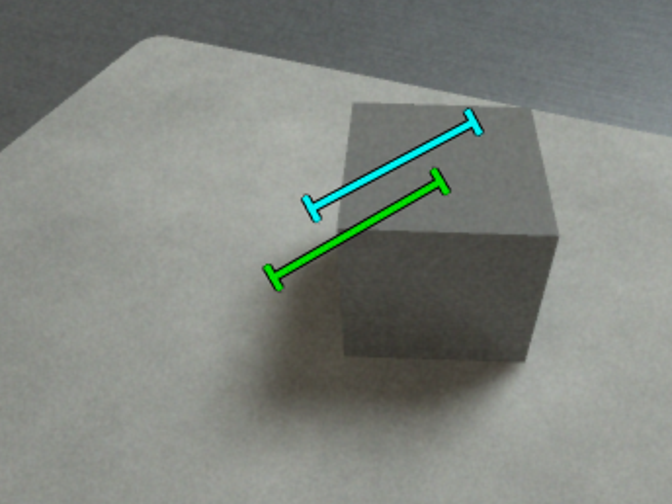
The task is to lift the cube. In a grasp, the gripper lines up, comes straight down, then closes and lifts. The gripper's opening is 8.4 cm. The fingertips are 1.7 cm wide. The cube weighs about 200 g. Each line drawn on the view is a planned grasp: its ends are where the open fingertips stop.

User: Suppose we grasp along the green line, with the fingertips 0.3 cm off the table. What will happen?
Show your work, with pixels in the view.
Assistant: Open fingertips: (273, 277) and (440, 181)
Way in: clear.
The fingers overlap it by 5.8 cm from their tips.
They meet a corner or a slope.
That's too steep for friction to hold.
Answer: It slips out as the fingers close.
